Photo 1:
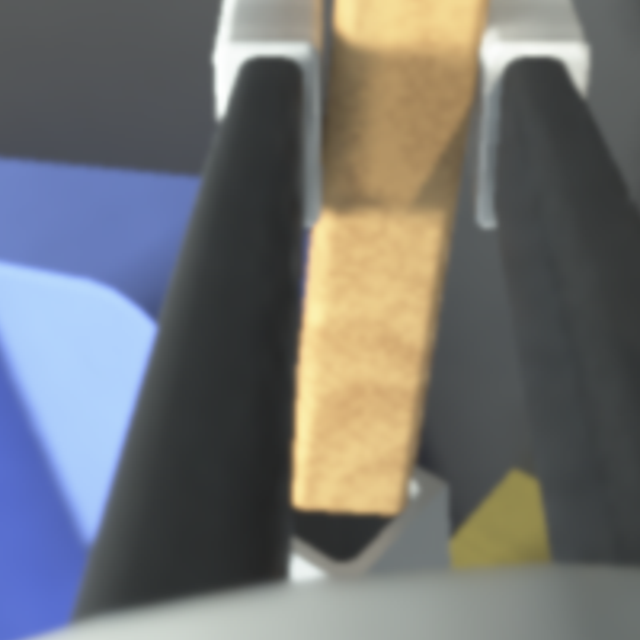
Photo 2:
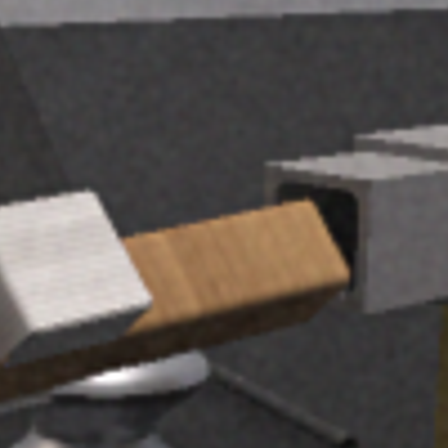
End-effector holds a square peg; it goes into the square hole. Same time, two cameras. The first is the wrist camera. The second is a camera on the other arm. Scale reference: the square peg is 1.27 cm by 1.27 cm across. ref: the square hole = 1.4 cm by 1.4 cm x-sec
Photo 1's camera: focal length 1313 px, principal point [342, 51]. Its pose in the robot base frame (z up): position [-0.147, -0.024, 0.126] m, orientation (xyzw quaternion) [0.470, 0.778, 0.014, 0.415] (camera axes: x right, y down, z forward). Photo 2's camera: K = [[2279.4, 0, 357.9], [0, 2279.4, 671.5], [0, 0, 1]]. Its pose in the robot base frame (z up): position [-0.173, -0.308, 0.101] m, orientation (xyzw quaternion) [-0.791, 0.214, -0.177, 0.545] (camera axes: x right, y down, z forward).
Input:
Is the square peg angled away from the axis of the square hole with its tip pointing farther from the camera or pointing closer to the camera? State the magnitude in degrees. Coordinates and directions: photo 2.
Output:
9 degrees closer
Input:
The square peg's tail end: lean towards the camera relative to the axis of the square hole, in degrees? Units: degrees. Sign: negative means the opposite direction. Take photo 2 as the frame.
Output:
-9
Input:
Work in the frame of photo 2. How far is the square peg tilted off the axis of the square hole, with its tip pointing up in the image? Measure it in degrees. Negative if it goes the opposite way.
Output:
2
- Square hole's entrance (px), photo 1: [337, 497]
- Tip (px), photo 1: [349, 464]
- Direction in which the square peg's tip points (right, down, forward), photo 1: [-0.09, 0.86, 0.51]
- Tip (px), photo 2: [304, 262]
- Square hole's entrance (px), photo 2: [315, 239]
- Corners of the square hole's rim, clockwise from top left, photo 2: [275, 178], [360, 192], [355, 299], [271, 284]
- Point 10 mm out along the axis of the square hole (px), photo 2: [267, 247]
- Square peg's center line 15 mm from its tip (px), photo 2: [219, 282]
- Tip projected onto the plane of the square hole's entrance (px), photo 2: [316, 260]
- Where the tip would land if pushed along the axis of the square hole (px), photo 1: [350, 480]
